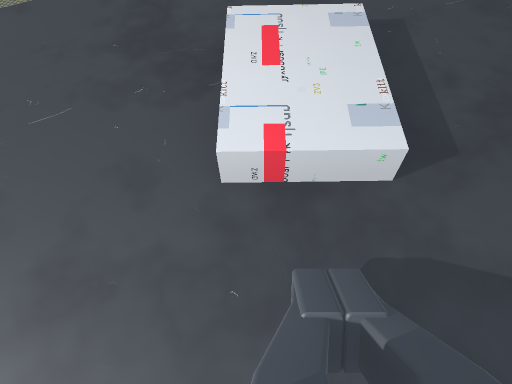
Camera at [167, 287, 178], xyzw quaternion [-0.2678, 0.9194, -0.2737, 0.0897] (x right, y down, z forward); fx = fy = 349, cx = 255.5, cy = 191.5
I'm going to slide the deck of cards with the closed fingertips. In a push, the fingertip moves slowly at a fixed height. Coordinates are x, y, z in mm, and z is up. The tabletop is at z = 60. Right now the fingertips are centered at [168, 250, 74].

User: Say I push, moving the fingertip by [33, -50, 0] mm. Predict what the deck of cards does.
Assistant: It slides along with almost no turn.
